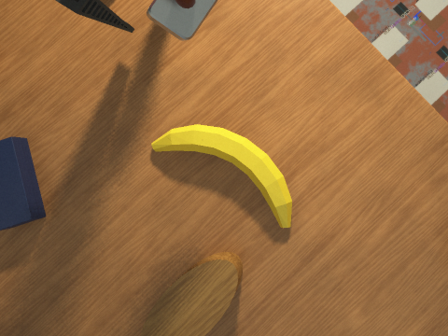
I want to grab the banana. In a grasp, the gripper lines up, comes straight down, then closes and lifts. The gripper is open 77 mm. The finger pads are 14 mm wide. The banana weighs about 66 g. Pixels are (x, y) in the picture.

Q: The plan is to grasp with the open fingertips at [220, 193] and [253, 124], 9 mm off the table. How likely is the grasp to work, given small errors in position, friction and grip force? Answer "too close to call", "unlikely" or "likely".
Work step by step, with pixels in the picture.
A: Way in: clear.
The fingers overlap it by 16 mm from their tips.
Width at the pads: 29 mm
Once gripped, the pads press on it about 5° from head-on.
Weight: about 66 g
Center of mass: [234, 159], 10 mm horizontally from the middle of where it's gripped
The pads can hold that.
Answer: likely
